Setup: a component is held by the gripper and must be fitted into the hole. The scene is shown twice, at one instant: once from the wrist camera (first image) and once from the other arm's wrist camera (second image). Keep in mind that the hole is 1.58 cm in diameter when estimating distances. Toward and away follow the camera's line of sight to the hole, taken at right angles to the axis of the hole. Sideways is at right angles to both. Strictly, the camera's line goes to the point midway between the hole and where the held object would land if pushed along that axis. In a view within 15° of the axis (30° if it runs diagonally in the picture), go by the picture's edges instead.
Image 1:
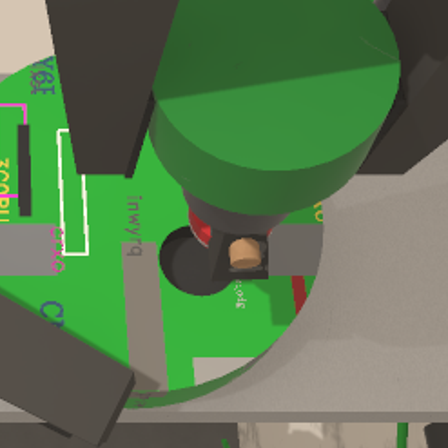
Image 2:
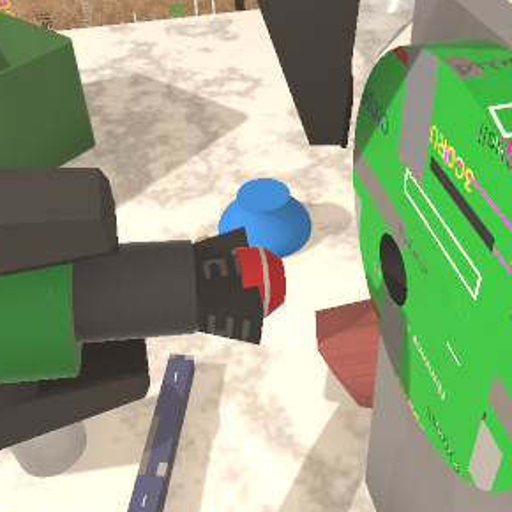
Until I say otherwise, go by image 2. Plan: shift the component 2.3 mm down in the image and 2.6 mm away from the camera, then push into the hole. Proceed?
Not yet. That move goes the wrong way. Swing the component's rear end 7° down in the image and 4° away from the camera, pivoting on its leading end. Shift the component 2.3 mm down in the image and 2.6 mm toward the camera. Then slide it straight in.
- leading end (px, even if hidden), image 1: (228, 224)
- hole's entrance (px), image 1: (198, 259)
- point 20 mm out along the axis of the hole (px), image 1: (220, 216)
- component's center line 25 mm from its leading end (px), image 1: (245, 163)
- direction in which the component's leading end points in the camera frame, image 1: [0.13, 0.36, 0.92]
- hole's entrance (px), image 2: (392, 269)
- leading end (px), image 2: (280, 280)
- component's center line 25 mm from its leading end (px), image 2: (159, 288)
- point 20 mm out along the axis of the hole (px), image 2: (302, 287)
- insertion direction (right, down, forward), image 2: [0.97, -0.17, 0.20]
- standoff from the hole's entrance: 23.8 mm
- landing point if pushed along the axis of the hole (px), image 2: (386, 259)
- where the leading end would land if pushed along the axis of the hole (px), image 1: (201, 275)
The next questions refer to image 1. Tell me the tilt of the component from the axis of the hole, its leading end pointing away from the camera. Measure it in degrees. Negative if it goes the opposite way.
6
